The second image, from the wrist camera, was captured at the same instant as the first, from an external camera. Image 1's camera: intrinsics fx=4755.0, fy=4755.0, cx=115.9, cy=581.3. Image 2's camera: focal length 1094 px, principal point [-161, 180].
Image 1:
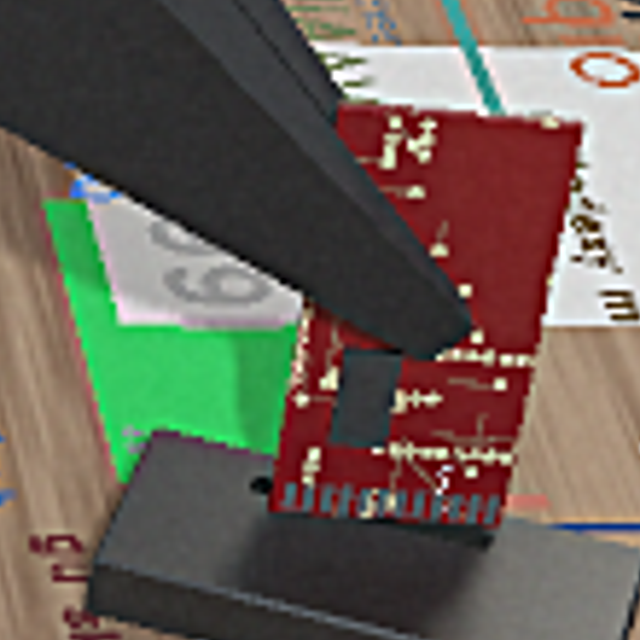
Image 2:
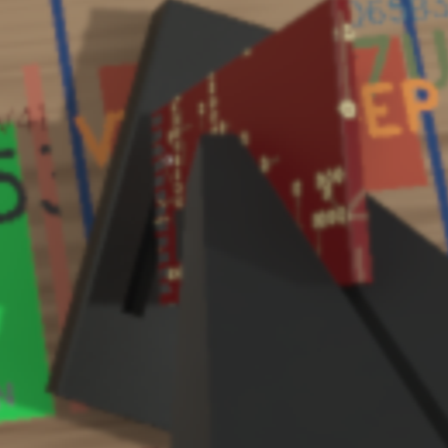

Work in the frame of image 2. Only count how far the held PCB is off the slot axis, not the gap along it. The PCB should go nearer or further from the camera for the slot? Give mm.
Nearer, 0.9 mm.

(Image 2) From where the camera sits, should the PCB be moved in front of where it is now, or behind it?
in front

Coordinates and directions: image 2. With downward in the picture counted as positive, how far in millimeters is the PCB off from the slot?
-1.1 mm

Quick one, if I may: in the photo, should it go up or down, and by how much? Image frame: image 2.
Down, 1.1 mm

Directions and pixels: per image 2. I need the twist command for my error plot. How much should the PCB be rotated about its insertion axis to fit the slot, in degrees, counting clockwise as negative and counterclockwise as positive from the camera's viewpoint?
-18°
